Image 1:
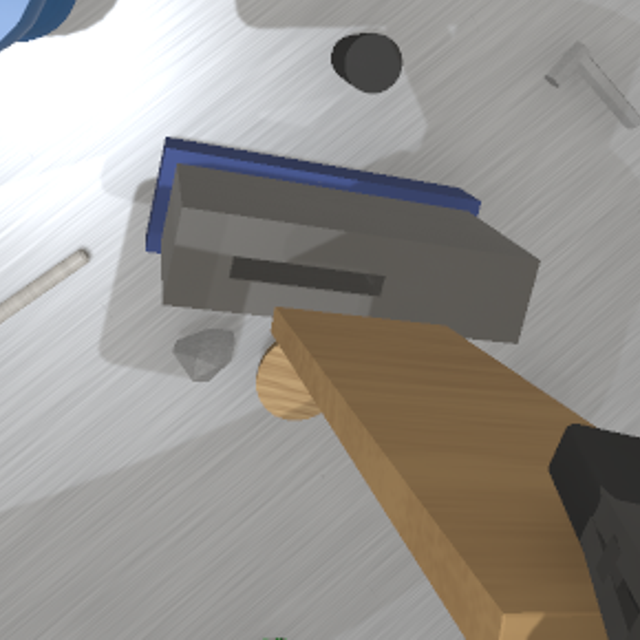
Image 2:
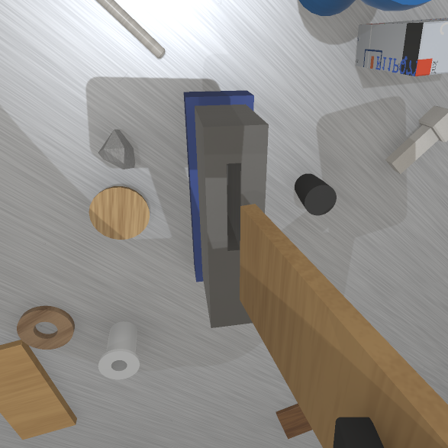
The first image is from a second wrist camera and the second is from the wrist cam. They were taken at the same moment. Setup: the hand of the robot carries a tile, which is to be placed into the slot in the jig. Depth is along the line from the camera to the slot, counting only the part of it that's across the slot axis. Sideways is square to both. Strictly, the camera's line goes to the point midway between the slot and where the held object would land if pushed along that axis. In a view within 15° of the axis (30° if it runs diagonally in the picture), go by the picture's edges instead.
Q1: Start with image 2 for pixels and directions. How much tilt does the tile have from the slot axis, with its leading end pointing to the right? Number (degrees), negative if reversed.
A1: -9.2
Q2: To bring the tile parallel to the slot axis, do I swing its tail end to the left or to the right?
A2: left
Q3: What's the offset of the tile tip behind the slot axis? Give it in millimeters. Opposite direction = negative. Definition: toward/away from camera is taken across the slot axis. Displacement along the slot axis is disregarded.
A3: 6
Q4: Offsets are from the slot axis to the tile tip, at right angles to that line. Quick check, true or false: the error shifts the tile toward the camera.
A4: False
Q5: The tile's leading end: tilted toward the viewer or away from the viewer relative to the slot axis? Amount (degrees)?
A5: 3.4 degrees toward
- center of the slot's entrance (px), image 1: [309, 277]
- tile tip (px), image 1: [361, 328]
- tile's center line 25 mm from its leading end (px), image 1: [403, 368]
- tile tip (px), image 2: [246, 254]
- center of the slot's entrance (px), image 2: [234, 209]
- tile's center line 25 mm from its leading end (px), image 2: [274, 293]
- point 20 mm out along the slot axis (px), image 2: [242, 231]
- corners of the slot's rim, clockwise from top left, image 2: [227, 164], [241, 163], [240, 250], [227, 251]
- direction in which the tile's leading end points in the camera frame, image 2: [-0.34, -0.44, 0.83]
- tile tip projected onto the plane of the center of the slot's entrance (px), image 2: [234, 221]
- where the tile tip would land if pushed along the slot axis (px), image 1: [330, 279]
